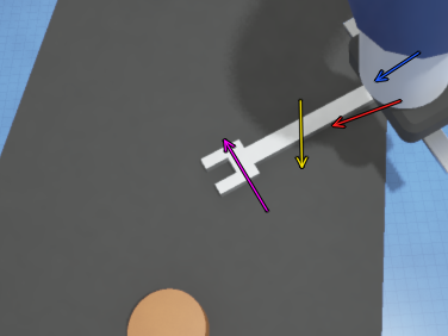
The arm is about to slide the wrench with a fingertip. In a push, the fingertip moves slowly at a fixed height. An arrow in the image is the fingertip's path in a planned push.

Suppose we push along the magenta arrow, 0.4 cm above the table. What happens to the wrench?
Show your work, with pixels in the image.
The push goes from [267, 210] to [224, 140].
In the image, it goes mostly up.
The center of mass is at [298, 131].
The push's line passes left of the center of mass.
Pushing up, left of the center of mass, turns it clockwise.
Answer: It slides, and turns clockwise by about 25° (seen from above).
